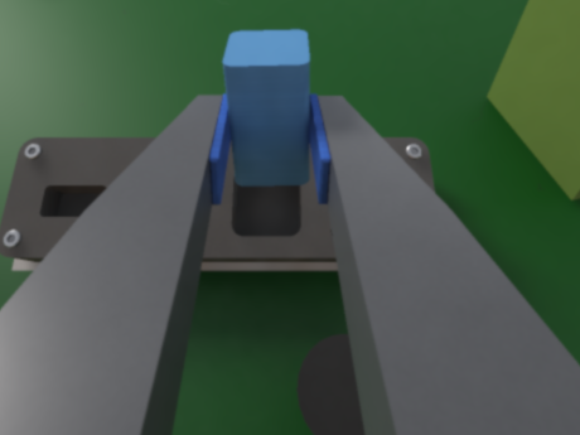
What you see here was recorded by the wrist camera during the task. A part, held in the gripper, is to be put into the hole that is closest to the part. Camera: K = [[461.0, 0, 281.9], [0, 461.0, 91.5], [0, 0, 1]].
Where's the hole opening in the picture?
(266, 201)
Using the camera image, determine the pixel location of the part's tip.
(273, 161)
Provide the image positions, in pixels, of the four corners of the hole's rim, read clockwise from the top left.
(234, 167), (300, 167), (301, 236), (230, 236)
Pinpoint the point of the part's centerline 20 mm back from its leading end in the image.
(270, 100)
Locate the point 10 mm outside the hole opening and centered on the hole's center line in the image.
(265, 194)
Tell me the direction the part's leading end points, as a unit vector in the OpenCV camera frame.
[0.03, 0.86, 0.51]
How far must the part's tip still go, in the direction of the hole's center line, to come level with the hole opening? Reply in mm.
Unclear when looking along the axis: about 23 to 40 mm. A look from the side would help.
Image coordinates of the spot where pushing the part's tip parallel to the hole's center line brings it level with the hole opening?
(274, 185)
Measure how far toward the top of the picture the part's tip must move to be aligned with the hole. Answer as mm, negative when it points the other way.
-5.2
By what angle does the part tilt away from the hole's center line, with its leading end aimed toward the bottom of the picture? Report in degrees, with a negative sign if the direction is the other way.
34
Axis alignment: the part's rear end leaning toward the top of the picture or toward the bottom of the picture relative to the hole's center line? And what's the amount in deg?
up, 34°
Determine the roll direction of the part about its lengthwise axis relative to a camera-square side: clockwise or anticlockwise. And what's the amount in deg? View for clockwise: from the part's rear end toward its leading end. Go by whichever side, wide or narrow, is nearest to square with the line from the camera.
clockwise, 3°
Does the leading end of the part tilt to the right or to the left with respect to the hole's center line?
right
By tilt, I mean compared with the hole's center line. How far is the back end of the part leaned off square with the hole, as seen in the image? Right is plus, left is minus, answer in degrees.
-2°
